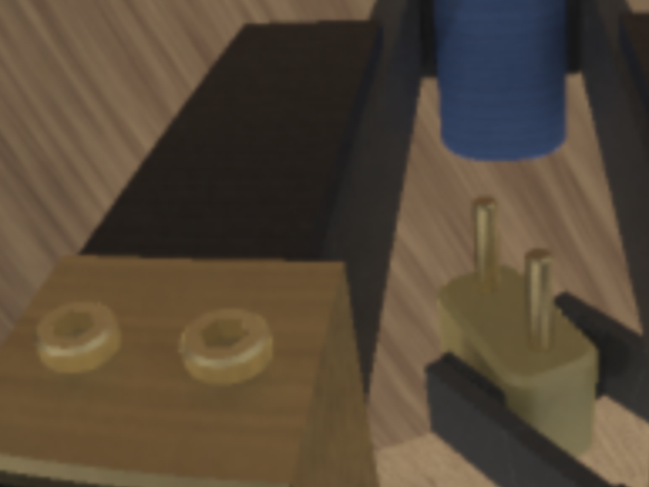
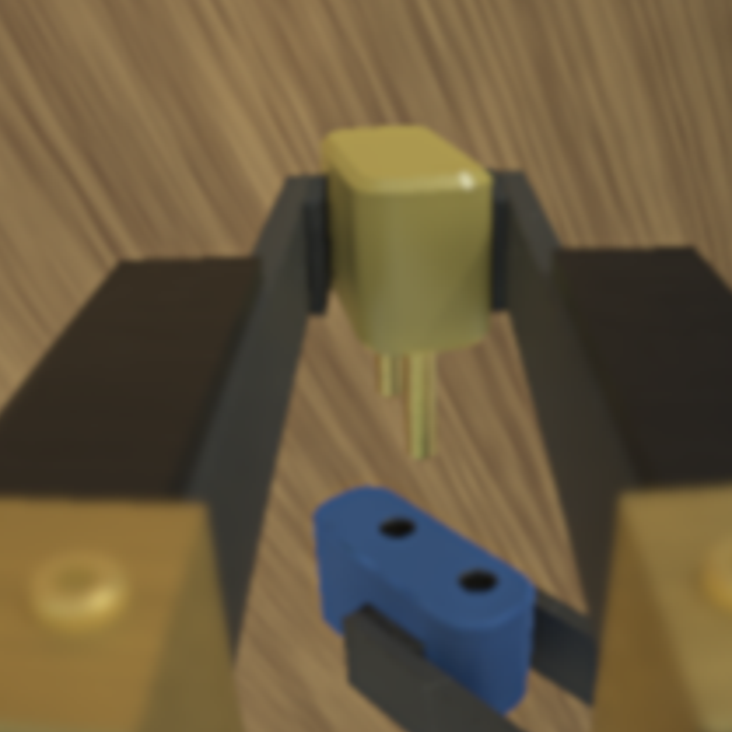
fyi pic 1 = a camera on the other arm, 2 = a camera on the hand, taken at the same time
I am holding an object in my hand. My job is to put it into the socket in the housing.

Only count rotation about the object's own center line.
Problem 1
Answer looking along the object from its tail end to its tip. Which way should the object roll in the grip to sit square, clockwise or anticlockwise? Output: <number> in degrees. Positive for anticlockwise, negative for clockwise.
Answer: -14
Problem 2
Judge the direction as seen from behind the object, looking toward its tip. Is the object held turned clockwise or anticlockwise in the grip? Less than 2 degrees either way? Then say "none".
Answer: Anticlockwise
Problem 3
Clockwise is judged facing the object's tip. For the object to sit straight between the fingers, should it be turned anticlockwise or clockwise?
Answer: Anticlockwise
